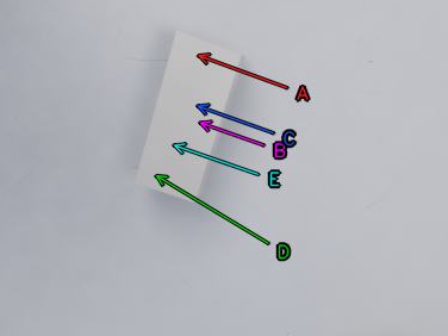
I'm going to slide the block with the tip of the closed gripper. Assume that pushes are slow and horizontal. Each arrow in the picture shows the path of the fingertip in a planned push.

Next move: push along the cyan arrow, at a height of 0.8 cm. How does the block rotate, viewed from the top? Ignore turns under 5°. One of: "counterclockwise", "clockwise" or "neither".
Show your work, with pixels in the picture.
The push goes from [258, 174] to [174, 145].
In the picture, it goes mostly left.
The center of mass is at [190, 118].
The push's line passes below the center of mass.
Pushing left, below the center of mass, turns it clockwise.
Answer: clockwise
